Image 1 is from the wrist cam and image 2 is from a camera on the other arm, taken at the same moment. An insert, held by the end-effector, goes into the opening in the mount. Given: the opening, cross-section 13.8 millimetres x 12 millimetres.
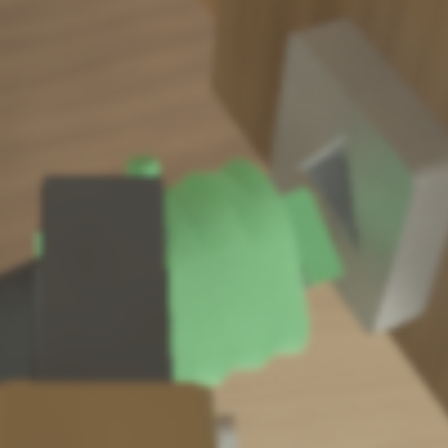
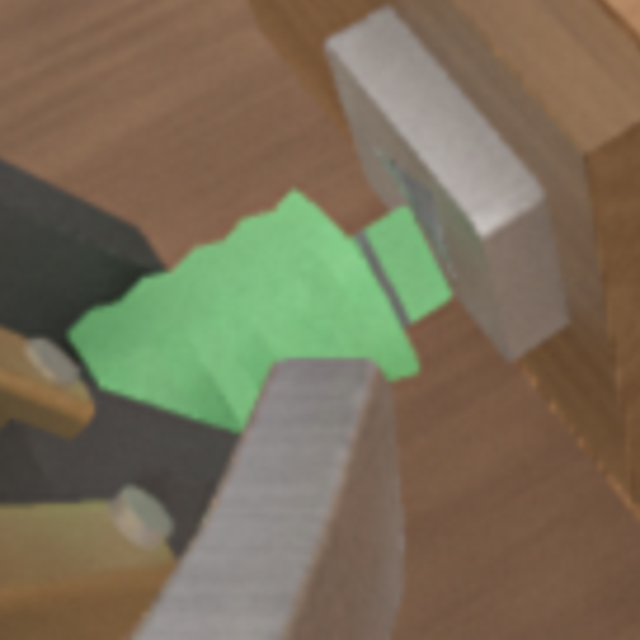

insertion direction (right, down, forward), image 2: [0.80, -0.50, 0.33]
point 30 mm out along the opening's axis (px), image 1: (104,267)
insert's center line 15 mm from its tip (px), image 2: (286,322)
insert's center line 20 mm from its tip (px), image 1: (169,291)

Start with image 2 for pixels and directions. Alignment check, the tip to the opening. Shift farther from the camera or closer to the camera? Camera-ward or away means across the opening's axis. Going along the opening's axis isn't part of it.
farther

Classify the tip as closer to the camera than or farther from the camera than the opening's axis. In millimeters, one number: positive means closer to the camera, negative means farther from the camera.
4.8
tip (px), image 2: (417,240)

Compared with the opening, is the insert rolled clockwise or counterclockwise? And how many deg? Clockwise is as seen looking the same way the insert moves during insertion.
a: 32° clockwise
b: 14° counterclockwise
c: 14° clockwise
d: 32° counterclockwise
d

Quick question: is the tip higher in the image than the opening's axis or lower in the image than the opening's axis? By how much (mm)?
3.1 mm lower

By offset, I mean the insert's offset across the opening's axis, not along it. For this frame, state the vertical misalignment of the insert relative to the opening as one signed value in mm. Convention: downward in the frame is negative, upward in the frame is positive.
-3.1 mm
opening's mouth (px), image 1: (332,187)
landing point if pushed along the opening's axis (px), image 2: (442,225)
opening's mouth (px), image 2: (418,204)
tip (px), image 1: (317,237)
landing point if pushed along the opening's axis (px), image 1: (337,229)
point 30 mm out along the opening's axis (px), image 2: (155,365)
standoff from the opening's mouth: 2.9 mm

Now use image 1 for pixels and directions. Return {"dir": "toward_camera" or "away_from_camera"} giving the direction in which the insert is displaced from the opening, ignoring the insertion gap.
{"dir": "away_from_camera"}
